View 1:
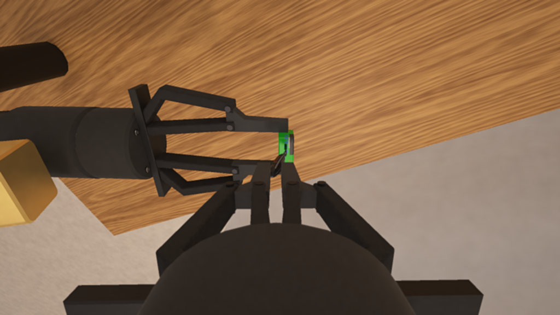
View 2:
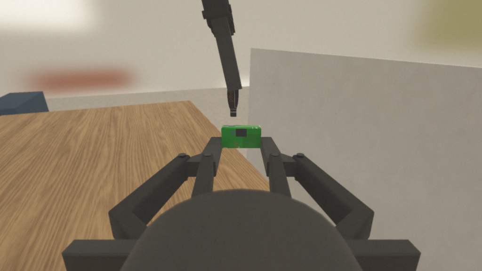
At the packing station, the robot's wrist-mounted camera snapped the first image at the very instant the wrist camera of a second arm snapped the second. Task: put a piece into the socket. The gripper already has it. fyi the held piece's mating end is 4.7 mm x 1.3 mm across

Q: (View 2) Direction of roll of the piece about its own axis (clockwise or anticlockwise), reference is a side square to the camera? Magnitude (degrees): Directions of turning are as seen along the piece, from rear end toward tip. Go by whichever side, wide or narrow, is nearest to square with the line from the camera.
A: Hard to tell from this view: probably between 62° clockwise and 13° anticlockwise. A closer look or another angle would help.
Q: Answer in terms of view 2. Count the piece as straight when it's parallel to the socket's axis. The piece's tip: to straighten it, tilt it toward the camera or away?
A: Toward, by 19°.
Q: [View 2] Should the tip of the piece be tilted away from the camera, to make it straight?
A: No
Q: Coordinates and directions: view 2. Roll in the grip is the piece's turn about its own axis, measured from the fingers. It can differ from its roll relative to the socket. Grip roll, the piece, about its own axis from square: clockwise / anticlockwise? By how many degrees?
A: Hard to tell from this view: somewhere between 9° clockwise and 29° anticlockwise. A closer look or another angle would help.
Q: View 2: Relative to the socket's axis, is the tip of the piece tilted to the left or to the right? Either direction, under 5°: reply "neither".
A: neither
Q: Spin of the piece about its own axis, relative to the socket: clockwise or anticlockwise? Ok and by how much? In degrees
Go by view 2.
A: Hard to tell from this view: somewhere between 17° clockwise and 21° anticlockwise. A closer look or another angle would help.
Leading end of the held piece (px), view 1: (285, 152)
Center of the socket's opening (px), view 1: (285, 147)
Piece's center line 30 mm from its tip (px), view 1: (272, 173)
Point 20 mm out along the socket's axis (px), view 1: (286, 159)
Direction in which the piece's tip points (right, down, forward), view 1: [0.31, -0.46, 0.83]
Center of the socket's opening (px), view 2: (232, 126)
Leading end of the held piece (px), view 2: (233, 116)
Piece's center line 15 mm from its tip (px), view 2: (233, 98)
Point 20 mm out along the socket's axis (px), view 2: (231, 100)
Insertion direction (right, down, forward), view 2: [0.00, 0.98, 0.20]
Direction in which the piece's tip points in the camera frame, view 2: [0.00, 0.86, 0.51]
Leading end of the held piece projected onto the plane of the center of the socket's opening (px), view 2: (233, 126)
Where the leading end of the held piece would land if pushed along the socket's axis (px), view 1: (285, 148)
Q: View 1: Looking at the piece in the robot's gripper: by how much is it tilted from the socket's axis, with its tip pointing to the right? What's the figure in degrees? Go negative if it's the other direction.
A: 19
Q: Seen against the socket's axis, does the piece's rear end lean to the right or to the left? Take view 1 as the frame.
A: Left
